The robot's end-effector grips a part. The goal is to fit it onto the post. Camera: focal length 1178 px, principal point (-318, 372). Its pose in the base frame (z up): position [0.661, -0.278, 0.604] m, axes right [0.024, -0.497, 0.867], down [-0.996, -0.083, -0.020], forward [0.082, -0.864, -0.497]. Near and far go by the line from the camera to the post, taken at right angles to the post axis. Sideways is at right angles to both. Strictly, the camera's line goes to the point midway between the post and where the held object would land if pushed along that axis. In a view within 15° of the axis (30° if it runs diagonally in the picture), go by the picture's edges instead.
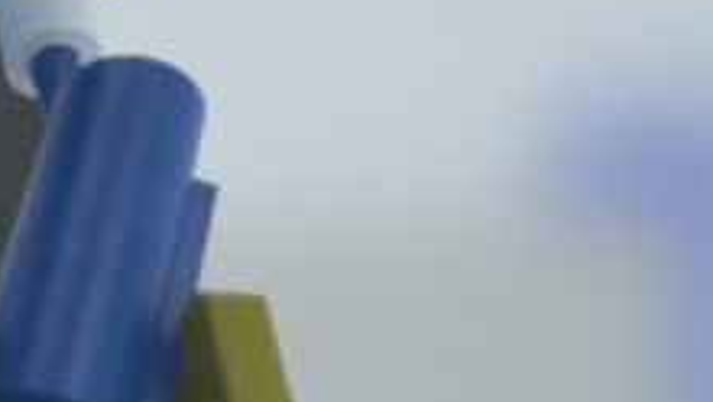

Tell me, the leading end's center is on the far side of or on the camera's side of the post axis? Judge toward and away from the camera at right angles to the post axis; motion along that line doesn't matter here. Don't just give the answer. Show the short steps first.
Leading end at (129, 110), post at (62, 116)
Gap along the axis ≈ 3.2 mm
Pushed straight on, it lands at (124, 88)
Its miss has a component of 12.4 px towards the camera
Scale that way ≈ 6.33 px/mm
Offset = 12.4 / 6.33 = 2.0 mm
So: Camera's side
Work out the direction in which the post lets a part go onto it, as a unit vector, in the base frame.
[0.88, -0.43, -0.20]
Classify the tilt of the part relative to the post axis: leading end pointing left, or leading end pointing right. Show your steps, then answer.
Leading end at (129, 110)
30 mm back along its center line: (71, 324)
If it were straight, that would be at (177, 339)
The difference has a component of 101.5 px left
At about 11.28 px/mm, that's 101.5 / 11.28 = 9.0 mm
Its back end leans asin(9.0 / 30) = 17° that way, so its leading end points right
So: Right
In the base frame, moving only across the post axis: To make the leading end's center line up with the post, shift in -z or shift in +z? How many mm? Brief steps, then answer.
Move right ≈ -6.9 mm, along [0.16, -0.13, 0.98]
Move away from the camera ≈ 2.0 mm, along [-0.44, -0.90, -0.05]
z: -6.9 × 0.98 + 2.0 × -0.05 = -6.9 mm
So: -z, 6.9 mm
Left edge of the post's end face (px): (46, 120)
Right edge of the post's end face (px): (79, 112)
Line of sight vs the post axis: 46°
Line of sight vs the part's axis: 43°
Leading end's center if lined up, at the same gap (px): (66, 137)
